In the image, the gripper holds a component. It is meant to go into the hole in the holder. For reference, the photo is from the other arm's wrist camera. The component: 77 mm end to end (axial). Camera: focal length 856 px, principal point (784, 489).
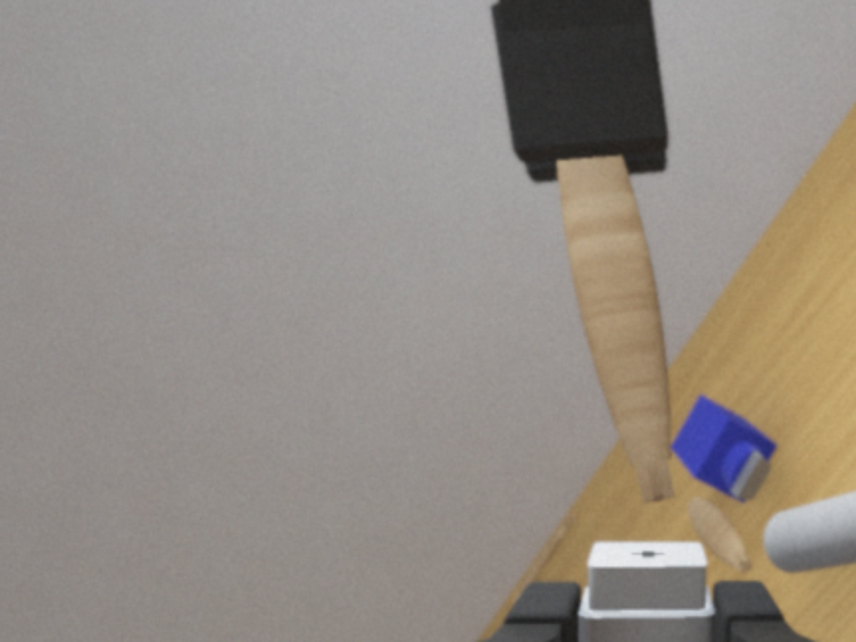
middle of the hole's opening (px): (648, 553)
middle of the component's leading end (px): (658, 499)
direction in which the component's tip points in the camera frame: [0.22, 0.97, -0.12]
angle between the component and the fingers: 17°
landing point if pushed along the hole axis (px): (658, 559)
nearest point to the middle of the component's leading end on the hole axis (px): (648, 495)
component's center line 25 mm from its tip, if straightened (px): (660, 349)
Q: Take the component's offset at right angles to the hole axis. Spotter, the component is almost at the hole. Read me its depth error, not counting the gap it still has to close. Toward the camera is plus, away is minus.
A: +4.2 mm
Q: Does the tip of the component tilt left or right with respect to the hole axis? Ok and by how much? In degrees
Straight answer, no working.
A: 12° right
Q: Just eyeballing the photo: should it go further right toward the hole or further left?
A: It should go further left.
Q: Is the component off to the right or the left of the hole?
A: It's off to the right.
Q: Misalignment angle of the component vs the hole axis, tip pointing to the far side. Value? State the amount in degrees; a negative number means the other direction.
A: -17
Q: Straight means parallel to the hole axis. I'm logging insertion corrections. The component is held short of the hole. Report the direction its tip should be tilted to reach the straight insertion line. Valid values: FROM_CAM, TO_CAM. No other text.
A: FROM_CAM
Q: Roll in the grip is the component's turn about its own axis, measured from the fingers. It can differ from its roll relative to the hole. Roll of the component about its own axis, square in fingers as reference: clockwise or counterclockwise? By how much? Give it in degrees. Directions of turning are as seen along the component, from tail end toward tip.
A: Unclear from this view: probably between 4° clockwise and 25° counterclockwise. I'd look again from closer, or from another side.
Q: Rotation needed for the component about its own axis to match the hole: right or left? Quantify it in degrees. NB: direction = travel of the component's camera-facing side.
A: Can't tell exactly from this view: probably between 10° left and 19° right. A closer look or another angle would help.
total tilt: 21°
